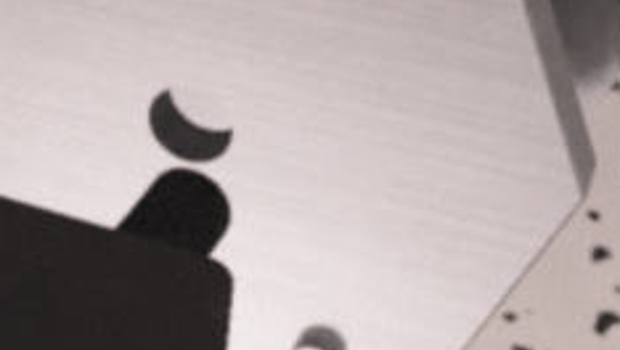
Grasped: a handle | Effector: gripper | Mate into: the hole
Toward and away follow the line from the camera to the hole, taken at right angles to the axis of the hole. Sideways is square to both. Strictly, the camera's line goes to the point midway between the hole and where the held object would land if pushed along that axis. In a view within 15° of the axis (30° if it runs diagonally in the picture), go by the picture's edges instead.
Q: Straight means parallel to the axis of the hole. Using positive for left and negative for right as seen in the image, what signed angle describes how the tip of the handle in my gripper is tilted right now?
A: -4°
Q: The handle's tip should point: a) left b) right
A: a
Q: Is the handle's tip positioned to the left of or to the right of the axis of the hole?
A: Right
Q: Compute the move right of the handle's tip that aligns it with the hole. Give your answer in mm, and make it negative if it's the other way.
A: -4
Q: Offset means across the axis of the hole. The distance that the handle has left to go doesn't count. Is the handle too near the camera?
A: Yes
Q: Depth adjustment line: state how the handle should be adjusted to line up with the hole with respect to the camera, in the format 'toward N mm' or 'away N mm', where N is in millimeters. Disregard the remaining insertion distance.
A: away 6 mm
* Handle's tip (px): (191, 205)
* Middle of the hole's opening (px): (190, 124)
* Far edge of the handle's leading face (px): (172, 234)
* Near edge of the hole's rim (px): (209, 93)
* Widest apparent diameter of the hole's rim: 90 px
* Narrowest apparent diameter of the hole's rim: 71 px
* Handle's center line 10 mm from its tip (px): (147, 262)
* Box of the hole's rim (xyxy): [148, 85, 232, 163]
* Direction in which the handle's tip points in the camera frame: [0.47, -0.37, 0.80]
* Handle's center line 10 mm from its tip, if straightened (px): (152, 269)
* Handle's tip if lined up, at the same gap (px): (126, 223)
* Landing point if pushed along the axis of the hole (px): (251, 105)
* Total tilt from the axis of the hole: 4°
